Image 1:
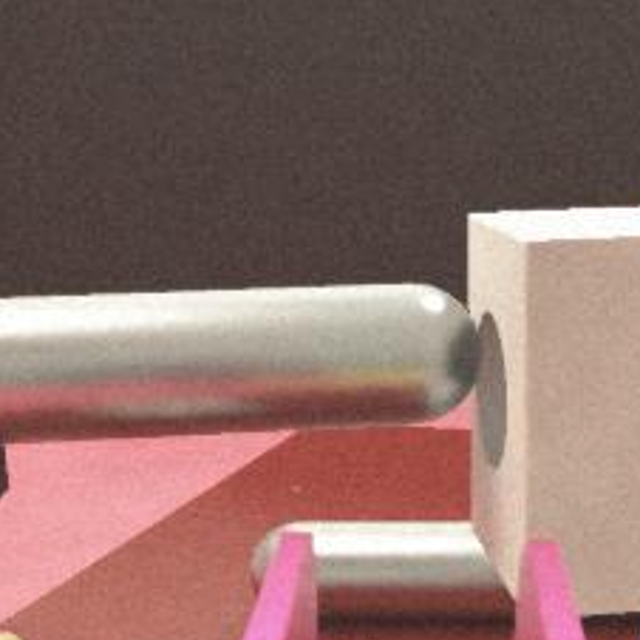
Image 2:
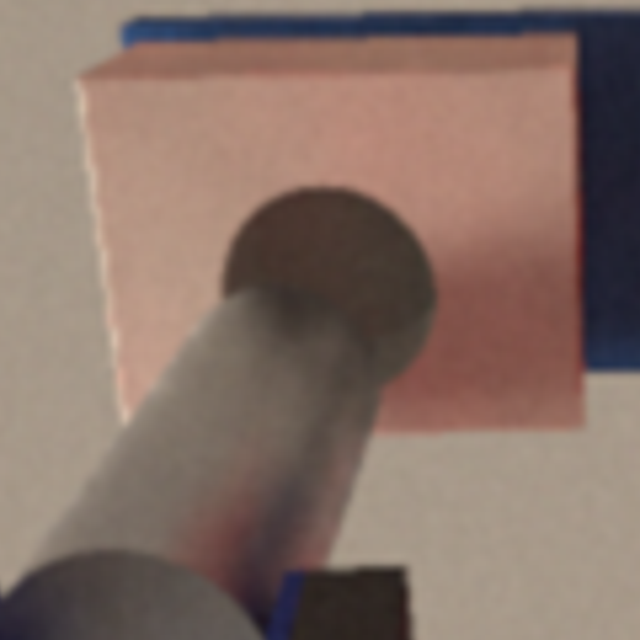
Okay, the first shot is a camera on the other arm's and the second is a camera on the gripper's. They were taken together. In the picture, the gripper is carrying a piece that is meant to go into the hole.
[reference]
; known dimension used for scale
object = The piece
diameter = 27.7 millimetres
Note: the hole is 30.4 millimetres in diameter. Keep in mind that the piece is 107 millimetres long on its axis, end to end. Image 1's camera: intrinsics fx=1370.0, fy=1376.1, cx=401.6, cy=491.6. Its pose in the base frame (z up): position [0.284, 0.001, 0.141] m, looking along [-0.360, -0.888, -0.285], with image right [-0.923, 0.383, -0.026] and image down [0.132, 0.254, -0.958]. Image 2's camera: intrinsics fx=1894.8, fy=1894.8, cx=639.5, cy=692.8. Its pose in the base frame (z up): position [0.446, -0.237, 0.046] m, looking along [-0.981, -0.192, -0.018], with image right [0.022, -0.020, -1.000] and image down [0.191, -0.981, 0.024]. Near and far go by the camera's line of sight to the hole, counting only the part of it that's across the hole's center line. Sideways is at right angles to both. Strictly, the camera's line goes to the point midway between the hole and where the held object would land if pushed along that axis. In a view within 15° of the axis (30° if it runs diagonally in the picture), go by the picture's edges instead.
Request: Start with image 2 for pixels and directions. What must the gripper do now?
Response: Shift the piece 11 mm towards the camera. Then push it straight in.
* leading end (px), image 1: x=479, y=351
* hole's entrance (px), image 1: x=490, y=390
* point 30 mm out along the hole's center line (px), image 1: x=335, y=399
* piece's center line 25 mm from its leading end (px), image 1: x=354, y=357
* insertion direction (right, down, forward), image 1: [0.99, -0.07, 0.13]
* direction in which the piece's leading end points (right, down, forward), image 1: [0.99, -0.05, 0.12]
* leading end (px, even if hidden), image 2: x=294, y=359
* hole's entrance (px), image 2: x=329, y=294
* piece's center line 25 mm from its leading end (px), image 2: x=267, y=413
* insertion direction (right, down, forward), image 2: [-0.03, -0.43, 0.90]
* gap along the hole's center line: 0 mm
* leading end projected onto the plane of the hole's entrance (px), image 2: x=294, y=359
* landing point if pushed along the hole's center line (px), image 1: x=480, y=351
